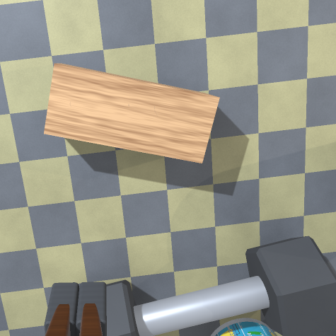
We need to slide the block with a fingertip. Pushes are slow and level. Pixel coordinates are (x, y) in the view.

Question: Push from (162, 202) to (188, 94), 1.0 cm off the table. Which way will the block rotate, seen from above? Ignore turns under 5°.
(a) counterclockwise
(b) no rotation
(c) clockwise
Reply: a

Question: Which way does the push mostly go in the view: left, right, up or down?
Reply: up
